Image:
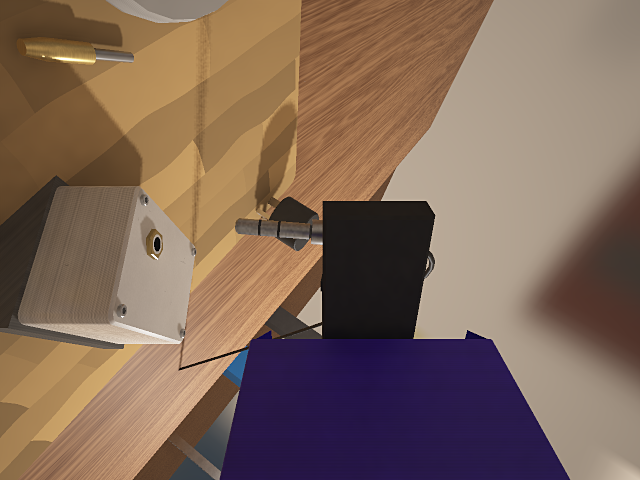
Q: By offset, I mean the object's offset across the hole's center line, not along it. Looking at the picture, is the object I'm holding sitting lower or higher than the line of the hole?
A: higher
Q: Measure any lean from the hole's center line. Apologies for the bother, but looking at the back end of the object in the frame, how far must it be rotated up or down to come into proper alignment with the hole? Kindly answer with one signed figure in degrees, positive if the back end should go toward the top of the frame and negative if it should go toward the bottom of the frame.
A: +4°
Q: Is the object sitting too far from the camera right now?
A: No
